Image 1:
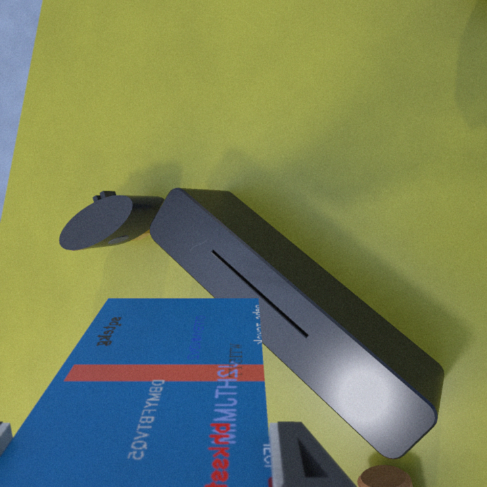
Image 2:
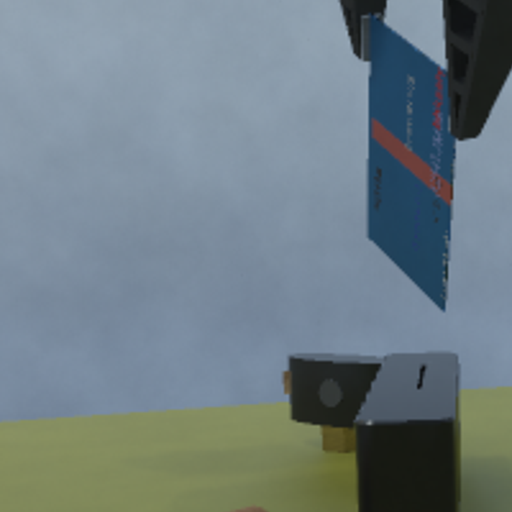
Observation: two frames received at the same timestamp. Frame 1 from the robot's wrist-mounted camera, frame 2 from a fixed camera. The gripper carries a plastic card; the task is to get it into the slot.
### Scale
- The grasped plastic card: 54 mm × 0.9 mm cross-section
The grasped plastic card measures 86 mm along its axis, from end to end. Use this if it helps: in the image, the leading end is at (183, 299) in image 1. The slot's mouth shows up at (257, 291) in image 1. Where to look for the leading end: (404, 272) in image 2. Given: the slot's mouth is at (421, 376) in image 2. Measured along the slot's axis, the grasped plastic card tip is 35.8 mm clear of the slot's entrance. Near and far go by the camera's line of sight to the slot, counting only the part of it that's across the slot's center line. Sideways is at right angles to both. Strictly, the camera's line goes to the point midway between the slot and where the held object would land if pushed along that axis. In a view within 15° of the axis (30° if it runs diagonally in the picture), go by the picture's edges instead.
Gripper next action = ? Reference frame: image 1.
Swing the plastic card's rear end 22.0 degrees up in the image and 20.4 degrees away from the camera, pivoting on its leading end. Turn it 33.1 degrees clockwise, as seen from its rear end. Shift the plastic card 7 mm down in the image and 11 mm towards the camera. Then guide it straight in.
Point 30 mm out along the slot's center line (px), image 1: (221, 306)
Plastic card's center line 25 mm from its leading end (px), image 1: (173, 333)
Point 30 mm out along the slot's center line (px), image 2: (418, 291)
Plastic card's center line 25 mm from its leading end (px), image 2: (406, 212)
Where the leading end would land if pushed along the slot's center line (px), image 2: (407, 371)
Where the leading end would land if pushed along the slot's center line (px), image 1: (231, 283)
